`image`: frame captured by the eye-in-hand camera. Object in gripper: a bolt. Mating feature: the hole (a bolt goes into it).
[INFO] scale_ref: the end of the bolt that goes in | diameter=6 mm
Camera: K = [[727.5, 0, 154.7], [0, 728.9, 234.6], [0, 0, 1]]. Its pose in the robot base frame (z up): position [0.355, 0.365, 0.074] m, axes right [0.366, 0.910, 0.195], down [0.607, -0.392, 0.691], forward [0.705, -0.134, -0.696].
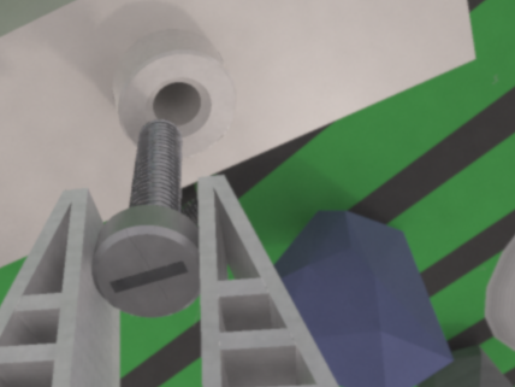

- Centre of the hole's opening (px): (178,108)
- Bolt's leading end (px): (160,138)
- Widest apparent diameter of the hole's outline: 50 px
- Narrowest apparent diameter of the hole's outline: 43 px
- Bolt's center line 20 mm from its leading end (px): (153,221)
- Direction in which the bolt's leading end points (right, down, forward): [0.05, -0.56, 0.83]
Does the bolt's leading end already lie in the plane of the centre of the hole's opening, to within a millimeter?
Yes
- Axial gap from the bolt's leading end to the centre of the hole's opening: 0.0007 m
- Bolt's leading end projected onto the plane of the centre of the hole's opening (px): (159,136)
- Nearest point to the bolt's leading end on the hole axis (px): (179,111)
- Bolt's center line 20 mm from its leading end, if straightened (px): (187,228)
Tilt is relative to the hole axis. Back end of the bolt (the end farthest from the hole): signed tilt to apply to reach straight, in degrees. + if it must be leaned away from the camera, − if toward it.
6°
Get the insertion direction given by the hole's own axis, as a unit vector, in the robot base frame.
[0.14, 0.00, -0.99]
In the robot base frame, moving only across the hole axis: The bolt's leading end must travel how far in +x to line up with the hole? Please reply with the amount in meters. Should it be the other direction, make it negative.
-0.0026
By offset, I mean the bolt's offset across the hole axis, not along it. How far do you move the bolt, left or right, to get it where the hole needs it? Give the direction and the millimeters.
3.4 mm right
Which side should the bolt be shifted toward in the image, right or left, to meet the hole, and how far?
Right, 3.4 mm
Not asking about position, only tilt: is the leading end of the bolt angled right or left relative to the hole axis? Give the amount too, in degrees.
9° right
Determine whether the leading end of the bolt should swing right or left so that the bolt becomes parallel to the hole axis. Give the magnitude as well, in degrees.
9° left
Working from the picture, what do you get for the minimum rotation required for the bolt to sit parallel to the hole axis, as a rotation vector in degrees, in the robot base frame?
[-9, 7, -1]
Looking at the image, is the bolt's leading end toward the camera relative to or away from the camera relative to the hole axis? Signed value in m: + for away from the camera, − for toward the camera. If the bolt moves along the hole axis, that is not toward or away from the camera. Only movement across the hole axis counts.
0.0030
